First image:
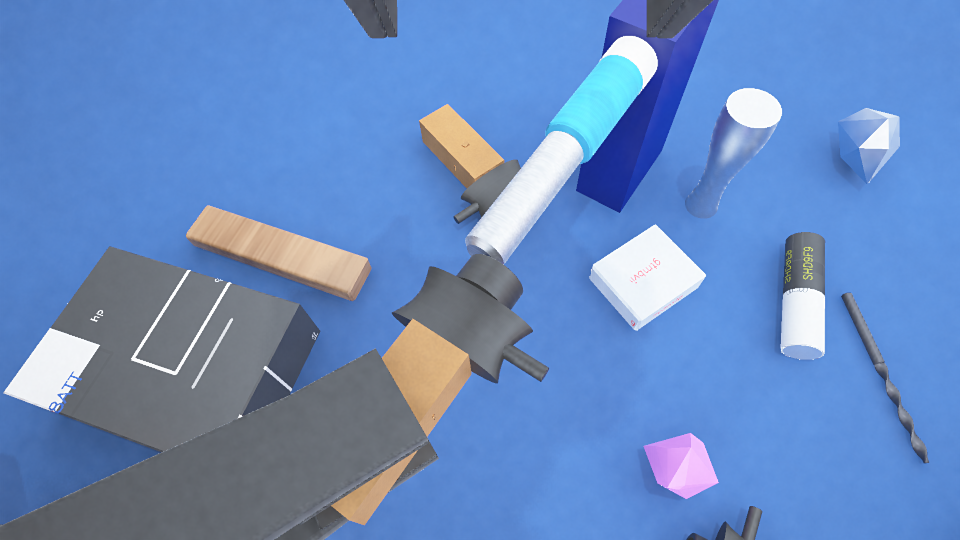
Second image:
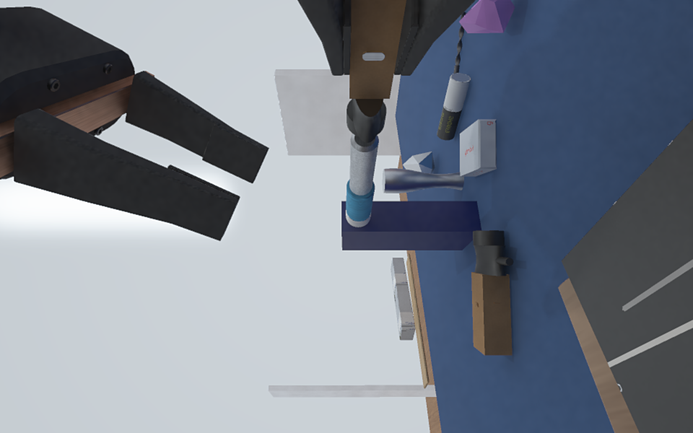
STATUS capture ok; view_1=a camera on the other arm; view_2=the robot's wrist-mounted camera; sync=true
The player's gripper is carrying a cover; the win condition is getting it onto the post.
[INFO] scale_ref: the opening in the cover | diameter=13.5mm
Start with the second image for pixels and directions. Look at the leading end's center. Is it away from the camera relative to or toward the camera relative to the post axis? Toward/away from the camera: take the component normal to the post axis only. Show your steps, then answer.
The second image: leading end at (365, 122), post at (364, 137)
The first image: leading end at (497, 274), post at (480, 256)
Let g be the gap along the axis, d the offset away from the second image's camera, and s the offset to the right in the second image
s ≈ -0.3 mm
In the second image it looks 6.6 mm out along the axis: 0.58 g + 0.81 d = 6.6
In the first image it looks 1.2 mm out along the axis: 0.92 g - 0.09 d + 0.38 s = 1.2
Solving: g = 2.1 mm, d = 6.7 mm
=> Away

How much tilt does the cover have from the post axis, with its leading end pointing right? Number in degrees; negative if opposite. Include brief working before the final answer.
Leading end at (365, 122)
50 mm back along its center line: (374, 17)
If it were straight, that would be at (374, 17)
The difference has a component of 0.0 px left
At about 3.31 px/mm, that's 0.0 / 3.31 = 0.0 mm
Its rear end leans asin(0.0 / 50) = 0° that way
=> 0
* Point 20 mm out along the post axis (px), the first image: (436, 314)
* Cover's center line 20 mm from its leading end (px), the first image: (452, 334)
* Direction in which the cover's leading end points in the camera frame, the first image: [0.56, -0.74, 0.37]
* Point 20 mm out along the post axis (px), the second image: (367, 106)
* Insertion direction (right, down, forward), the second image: [0.00, 0.38, 0.92]
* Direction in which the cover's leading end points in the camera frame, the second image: [0.00, 0.38, 0.92]
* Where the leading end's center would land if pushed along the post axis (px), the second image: (365, 125)
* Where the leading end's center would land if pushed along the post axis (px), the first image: (501, 269)
